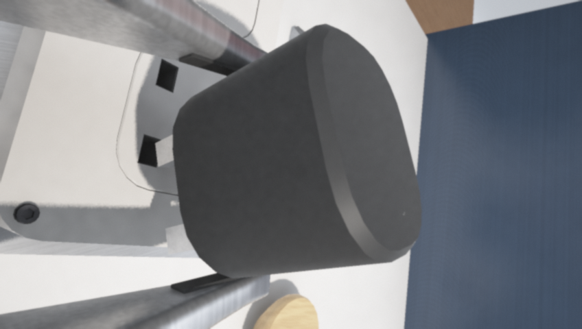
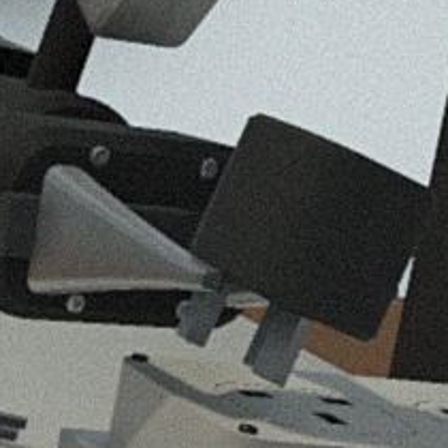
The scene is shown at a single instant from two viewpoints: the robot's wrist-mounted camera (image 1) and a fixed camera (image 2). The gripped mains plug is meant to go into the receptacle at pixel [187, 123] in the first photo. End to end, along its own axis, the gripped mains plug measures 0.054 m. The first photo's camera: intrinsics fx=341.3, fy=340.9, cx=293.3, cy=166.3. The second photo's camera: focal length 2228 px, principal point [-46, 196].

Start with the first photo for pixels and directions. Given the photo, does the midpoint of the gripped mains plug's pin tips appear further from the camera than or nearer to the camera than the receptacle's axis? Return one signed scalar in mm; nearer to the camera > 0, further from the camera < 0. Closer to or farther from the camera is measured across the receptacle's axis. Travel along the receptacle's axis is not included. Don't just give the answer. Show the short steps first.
The first photo: tip at [197, 196], receptacle at [187, 123]
The second photo: tip at [247, 369], receptacle at [314, 409]
Let g be the gap along the axis, d the offset away from the first photo's camera, and s the offset downward in the first photo
s ≈ 20.8 mm
In the first photo it looks -0.2 mm out along the axis: 0.58 g + 0.8 d - 0.14 s = -0.2
In the second photo it looks 5.6 mm out along the axis: 0.98 g - 0.15 d - 0.15 s = 5.6
Solving: g = 8.5 mm, d = -2.8 mm
So: 2.8
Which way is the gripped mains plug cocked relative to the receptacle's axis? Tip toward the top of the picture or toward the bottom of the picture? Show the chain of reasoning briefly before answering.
Tip at [197, 196]
50 mm back along its center line: [359, 144]
If it were straight, that would be at [361, 213]
The difference has a component of 68.2 px toward the top of the picture
At about 5.16 px/mm, that's 68.2 / 5.16 = 13.2 mm
Its rear end leans asin(13.2 / 50) = 15° that way, so its tip points toward the bottom of the picture
So: Down
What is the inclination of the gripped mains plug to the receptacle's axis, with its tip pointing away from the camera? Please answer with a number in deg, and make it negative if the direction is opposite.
-3
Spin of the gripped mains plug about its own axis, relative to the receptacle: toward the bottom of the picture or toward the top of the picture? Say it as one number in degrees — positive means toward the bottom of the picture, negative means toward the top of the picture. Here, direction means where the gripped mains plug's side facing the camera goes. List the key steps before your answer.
Across its tip, its midline runs from [190, 147] to [204, 247]
Matched to the receptacle, that would run from [198, 149] to [196, 248]
So it's rolled about 11° toward the bottom of the picture
So: 11
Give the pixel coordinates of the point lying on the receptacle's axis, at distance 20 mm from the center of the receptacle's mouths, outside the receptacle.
[233, 119]
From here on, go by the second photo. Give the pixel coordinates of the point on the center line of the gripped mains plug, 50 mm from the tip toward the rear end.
[338, 169]
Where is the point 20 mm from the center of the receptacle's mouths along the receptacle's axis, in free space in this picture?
[331, 326]
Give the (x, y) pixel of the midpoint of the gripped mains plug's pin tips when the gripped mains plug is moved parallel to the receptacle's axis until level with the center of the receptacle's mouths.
[239, 404]
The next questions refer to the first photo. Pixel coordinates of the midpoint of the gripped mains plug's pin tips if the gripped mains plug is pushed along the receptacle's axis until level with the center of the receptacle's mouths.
[179, 194]
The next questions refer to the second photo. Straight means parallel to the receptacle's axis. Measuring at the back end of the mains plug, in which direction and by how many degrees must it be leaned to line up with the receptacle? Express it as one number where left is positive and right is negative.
+13°
